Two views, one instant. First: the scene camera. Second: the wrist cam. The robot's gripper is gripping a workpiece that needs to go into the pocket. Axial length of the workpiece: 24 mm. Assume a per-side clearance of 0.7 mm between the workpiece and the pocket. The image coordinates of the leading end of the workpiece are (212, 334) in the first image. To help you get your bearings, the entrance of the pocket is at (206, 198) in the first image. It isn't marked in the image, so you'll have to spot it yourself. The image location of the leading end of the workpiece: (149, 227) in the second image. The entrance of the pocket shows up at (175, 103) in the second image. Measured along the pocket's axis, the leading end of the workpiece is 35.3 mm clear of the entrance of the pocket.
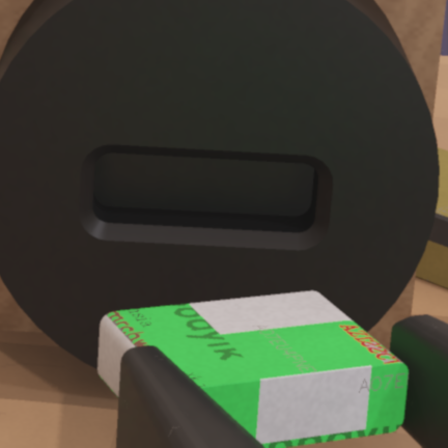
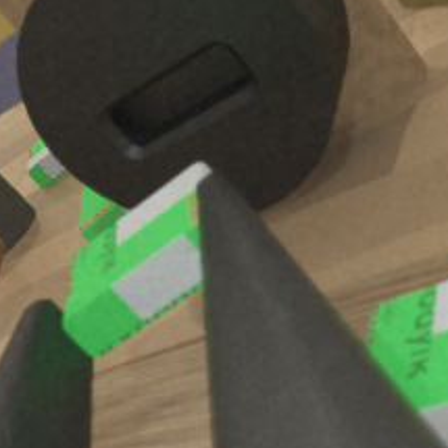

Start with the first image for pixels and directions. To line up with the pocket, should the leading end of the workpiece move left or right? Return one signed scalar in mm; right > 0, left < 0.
0.7
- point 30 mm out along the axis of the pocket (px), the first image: (212, 277)
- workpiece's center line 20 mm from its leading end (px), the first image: (276, 397)
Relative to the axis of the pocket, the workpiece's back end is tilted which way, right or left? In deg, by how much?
right, 21 degrees
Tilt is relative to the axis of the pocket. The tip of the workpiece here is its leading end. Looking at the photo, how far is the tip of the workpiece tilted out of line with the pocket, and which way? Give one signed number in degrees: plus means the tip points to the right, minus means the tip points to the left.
-21°
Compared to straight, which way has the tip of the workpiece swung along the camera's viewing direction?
Toward the camera
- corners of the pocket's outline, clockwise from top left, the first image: (95, 156), (321, 169), (314, 238), (91, 227)
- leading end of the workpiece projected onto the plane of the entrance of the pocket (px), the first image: (204, 235)
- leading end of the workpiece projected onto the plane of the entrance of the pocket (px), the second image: (193, 124)
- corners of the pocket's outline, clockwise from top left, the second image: (102, 119), (220, 46), (253, 87), (135, 155)
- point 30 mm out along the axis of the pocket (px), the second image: (136, 188)
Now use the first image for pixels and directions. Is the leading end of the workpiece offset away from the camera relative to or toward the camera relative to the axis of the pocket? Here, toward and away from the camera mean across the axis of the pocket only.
away
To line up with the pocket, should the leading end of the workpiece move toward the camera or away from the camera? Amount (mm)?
toward, 5.9 mm
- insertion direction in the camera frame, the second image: [0.27, -0.64, 0.72]
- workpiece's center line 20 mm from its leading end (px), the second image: (150, 278)
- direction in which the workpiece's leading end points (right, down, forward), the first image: [-0.42, -0.30, 0.86]
